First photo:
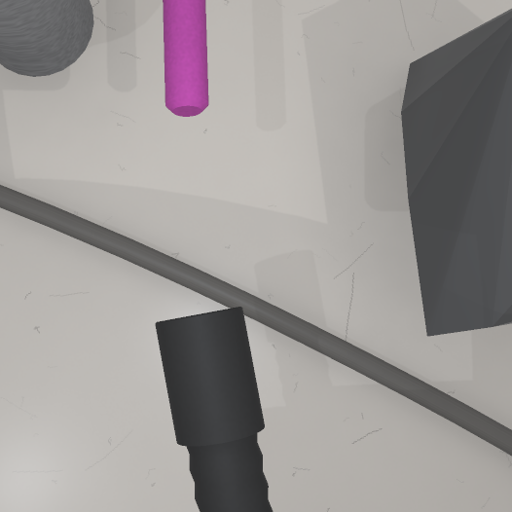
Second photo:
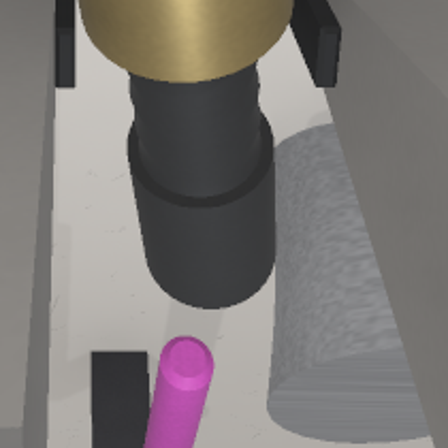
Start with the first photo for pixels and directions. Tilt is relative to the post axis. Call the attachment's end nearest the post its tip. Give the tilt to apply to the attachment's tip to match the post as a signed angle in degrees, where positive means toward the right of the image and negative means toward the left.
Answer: +9°
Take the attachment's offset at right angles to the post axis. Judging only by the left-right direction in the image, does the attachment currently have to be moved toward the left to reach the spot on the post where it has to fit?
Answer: Yes
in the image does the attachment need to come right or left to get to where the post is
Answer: left
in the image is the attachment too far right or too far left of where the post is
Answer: too far right
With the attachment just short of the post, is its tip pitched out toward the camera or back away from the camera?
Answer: Out toward the camera
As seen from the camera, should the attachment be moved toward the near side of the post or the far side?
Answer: far
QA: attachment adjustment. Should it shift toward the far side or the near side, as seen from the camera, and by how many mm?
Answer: Far side, 2.5 mm
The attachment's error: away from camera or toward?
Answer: Toward the camera.
